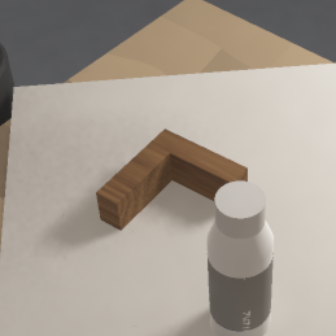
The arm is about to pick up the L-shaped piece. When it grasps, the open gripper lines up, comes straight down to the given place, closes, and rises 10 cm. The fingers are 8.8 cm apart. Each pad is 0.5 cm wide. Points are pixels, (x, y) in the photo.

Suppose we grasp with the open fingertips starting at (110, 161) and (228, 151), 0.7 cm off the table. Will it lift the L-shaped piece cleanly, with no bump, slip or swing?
No
